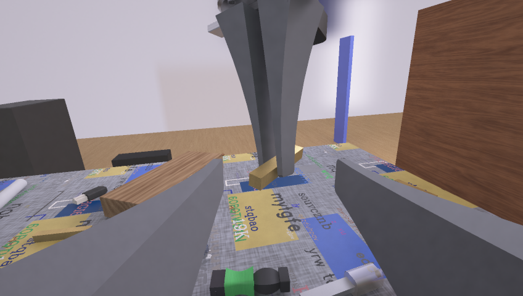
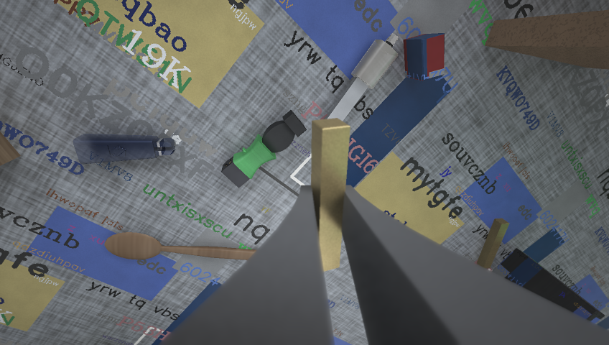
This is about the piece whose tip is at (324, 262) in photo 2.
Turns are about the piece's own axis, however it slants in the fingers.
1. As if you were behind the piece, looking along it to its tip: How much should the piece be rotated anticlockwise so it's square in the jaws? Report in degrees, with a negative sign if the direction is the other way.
-19
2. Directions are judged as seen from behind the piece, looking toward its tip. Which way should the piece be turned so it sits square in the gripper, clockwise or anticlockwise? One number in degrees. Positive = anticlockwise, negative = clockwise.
-19
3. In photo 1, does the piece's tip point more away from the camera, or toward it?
toward
